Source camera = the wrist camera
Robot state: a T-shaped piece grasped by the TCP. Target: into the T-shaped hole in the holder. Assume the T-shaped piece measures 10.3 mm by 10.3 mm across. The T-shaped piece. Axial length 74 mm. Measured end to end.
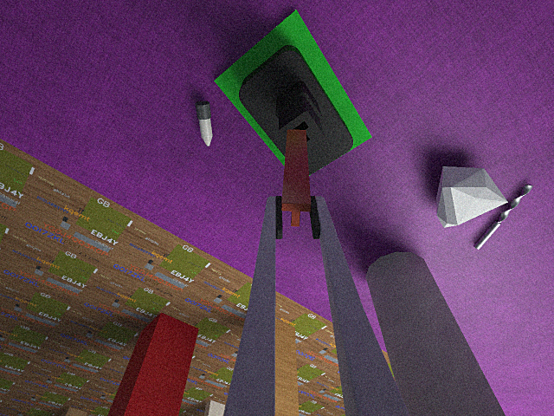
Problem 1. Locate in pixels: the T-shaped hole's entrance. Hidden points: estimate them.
(301, 134)
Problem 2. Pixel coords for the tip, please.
(296, 138)
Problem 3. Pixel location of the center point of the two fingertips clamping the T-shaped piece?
(295, 200)
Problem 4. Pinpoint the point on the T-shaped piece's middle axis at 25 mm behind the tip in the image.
(296, 157)
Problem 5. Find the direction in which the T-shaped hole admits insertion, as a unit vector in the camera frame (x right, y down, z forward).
[0.01, -0.59, 0.81]
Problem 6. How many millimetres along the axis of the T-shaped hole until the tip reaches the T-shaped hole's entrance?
9 mm
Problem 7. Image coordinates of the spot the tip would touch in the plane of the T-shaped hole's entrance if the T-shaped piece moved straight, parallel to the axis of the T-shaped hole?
(295, 132)
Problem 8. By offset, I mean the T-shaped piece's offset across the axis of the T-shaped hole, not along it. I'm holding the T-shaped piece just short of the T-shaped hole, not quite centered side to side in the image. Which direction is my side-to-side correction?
Rightward.
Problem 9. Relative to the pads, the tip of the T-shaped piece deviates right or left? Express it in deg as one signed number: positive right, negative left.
3
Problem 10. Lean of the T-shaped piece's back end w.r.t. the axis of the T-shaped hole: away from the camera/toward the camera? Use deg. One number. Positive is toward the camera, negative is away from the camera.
3
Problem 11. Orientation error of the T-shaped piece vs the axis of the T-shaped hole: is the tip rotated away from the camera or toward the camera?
away
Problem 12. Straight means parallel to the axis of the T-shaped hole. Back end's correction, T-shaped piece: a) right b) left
a
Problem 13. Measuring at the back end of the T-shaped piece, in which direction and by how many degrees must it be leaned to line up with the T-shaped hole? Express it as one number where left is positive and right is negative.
-2°
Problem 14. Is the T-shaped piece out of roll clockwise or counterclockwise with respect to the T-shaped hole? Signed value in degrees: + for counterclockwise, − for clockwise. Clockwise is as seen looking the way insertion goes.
-37
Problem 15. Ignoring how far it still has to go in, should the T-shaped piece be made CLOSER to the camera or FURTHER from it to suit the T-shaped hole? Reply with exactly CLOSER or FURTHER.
FURTHER
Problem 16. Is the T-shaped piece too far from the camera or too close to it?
Too close to the camera, by 2 mm.
